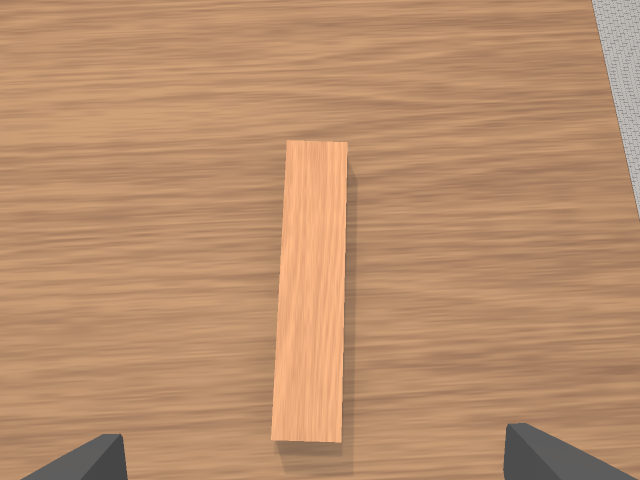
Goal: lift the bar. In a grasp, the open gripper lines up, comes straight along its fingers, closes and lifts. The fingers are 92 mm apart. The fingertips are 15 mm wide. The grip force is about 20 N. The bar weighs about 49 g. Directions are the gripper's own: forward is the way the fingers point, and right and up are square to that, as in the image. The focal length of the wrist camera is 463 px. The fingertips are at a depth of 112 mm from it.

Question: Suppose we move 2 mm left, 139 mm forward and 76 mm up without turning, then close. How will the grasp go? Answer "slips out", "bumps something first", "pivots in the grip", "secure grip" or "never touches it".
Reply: never touches it

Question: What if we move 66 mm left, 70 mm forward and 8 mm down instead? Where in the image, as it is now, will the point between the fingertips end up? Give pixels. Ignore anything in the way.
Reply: (147, 358)

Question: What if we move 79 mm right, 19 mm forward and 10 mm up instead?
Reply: (597, 370)
